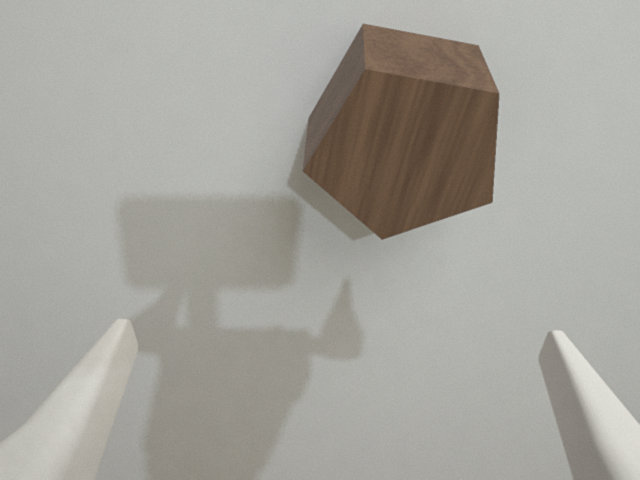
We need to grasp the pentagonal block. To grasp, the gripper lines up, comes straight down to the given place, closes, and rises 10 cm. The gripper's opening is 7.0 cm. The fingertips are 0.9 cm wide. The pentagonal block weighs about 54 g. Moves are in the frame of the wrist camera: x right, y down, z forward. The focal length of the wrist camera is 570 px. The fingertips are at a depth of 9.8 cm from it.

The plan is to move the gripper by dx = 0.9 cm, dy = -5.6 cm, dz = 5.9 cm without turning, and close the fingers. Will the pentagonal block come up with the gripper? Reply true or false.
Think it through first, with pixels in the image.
Open fingertips: (236, 96) and (491, 100)
Their height above the table: 4.1 cm
Way in: clear.
Between the pads: nothing. They close 0.6 cm short of it.
Answer: false

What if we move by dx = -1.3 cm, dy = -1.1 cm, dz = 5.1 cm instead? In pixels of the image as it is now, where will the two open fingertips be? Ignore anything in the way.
(147, 258) and (415, 264)

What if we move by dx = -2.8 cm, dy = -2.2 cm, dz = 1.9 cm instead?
(29, 212) and (367, 219)

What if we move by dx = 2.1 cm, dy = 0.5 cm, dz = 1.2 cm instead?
(264, 350) and (631, 361)

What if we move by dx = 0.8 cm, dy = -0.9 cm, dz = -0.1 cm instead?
(176, 279) and (590, 289)

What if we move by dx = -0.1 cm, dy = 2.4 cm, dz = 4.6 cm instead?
(187, 396) and (465, 405)
